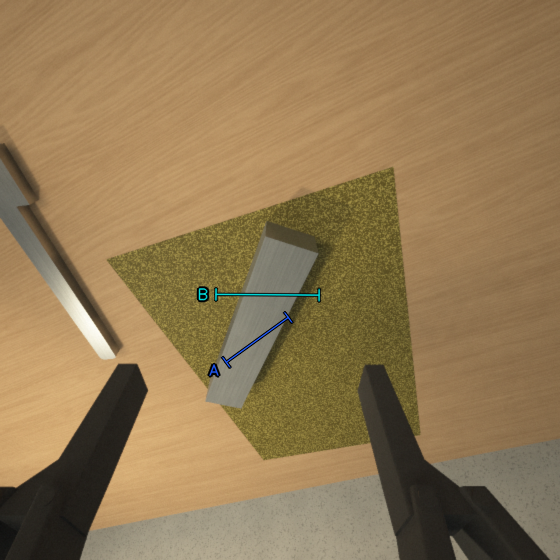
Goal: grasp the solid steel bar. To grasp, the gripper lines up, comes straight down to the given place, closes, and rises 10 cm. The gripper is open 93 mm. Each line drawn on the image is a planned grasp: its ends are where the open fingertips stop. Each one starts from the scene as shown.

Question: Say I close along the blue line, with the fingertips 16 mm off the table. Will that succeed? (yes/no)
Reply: no

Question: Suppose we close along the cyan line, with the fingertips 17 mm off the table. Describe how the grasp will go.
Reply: It swings in the fingers, since they grip too far from its center of mass.
